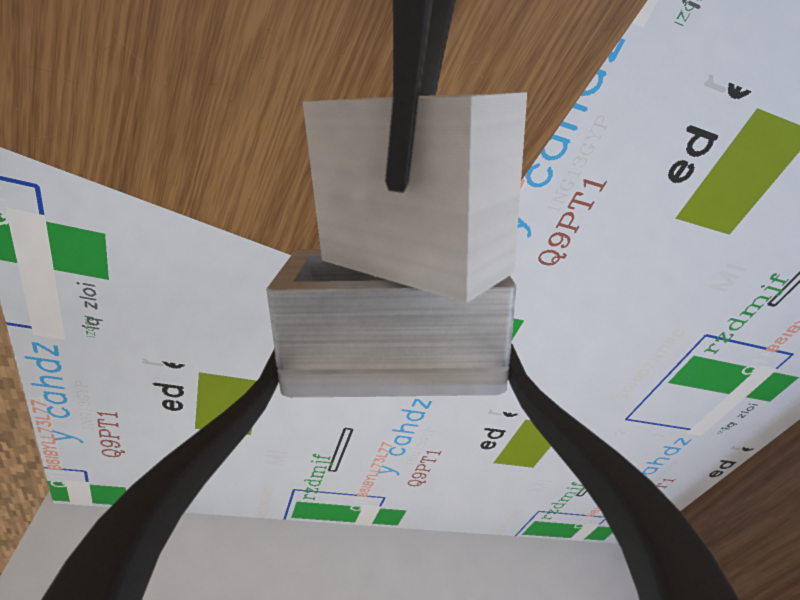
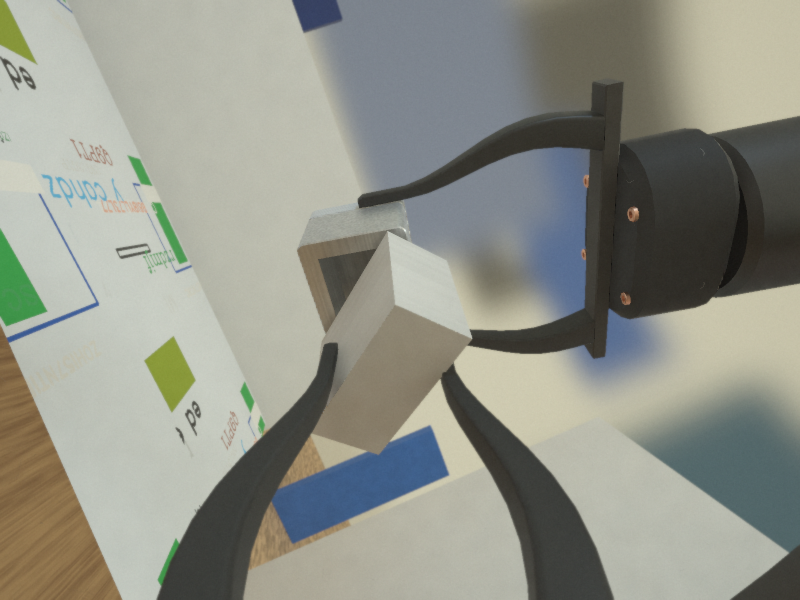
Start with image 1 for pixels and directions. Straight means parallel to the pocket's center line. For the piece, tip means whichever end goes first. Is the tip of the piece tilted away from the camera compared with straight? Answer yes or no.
yes
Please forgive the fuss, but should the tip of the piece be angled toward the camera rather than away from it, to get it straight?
Yes
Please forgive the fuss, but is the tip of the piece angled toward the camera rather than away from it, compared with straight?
No
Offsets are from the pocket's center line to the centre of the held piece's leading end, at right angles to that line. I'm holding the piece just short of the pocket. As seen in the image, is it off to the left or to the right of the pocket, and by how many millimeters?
To the right, 5.7 mm
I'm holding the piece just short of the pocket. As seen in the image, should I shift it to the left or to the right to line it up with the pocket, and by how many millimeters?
To the left, 5.7 mm
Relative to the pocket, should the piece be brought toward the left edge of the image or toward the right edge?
It should be brought toward the left edge.
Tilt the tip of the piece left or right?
Left
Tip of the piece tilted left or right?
Right
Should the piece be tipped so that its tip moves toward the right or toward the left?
Its tip should move toward the left.
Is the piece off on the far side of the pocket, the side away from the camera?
No
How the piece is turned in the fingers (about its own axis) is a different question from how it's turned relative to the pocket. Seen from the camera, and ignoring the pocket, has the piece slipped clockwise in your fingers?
Yes
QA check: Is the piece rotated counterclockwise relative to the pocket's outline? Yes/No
No
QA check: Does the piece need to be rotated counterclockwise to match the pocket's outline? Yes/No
Yes
